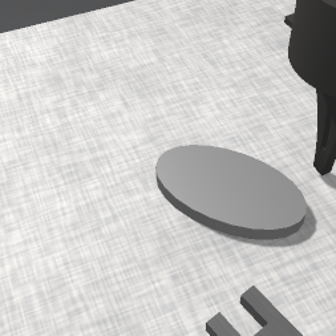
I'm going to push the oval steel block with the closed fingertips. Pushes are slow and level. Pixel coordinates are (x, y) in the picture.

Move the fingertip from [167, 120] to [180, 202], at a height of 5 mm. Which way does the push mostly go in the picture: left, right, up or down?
down

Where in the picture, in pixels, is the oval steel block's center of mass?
[228, 189]

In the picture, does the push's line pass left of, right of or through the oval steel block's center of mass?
Left of it

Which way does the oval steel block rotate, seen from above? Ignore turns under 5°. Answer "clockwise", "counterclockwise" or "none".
counterclockwise
